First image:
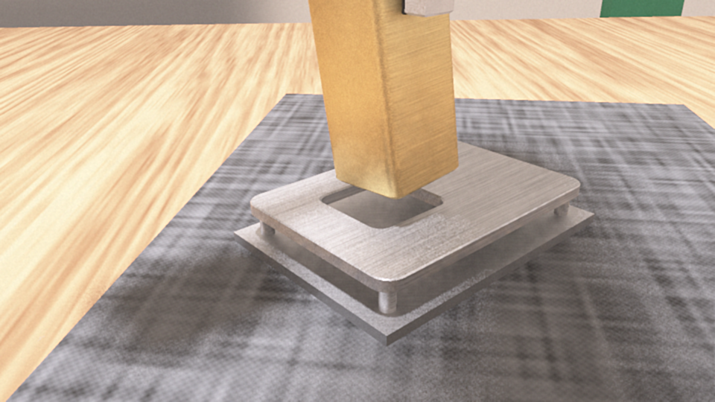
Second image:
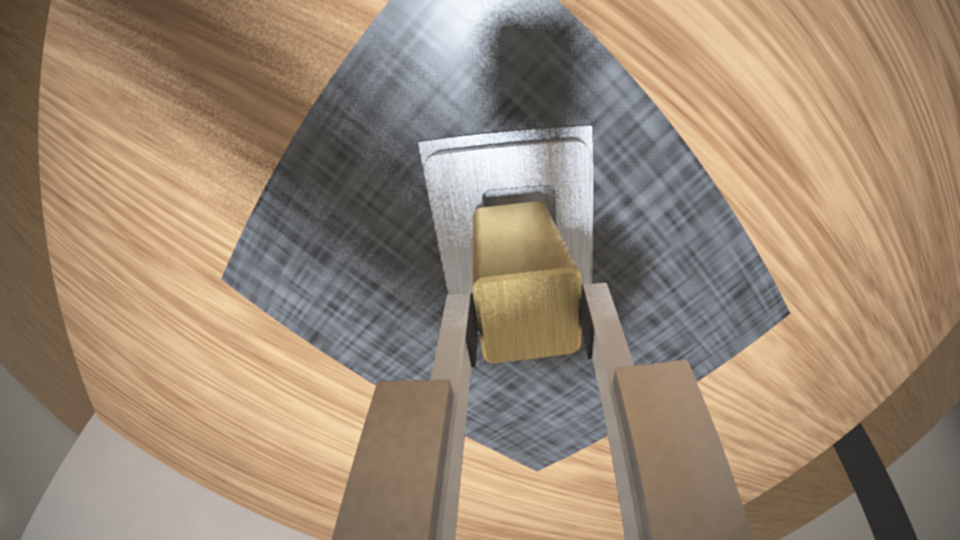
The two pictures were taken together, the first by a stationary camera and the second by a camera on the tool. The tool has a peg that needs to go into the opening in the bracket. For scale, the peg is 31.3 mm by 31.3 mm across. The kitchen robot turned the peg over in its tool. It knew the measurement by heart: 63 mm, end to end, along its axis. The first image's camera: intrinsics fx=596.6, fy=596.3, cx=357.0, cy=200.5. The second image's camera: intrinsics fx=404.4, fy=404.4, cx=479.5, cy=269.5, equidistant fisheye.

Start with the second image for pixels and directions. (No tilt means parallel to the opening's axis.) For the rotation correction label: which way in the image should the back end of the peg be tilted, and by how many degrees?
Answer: Left, 4°
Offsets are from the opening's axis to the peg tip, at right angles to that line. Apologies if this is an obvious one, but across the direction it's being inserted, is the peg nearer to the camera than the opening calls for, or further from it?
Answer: further
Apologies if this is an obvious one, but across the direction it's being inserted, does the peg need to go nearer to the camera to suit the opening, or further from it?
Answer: nearer
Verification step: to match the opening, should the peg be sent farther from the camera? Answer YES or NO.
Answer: NO
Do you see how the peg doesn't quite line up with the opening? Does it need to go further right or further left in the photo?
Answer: It needs to go further right.
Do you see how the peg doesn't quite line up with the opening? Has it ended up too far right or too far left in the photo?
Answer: It's ended up too far left.
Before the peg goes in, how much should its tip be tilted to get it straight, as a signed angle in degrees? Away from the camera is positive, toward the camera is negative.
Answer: -5°
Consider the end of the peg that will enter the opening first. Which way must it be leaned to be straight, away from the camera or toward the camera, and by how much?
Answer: Toward the camera, 5°
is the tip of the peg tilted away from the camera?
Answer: yes
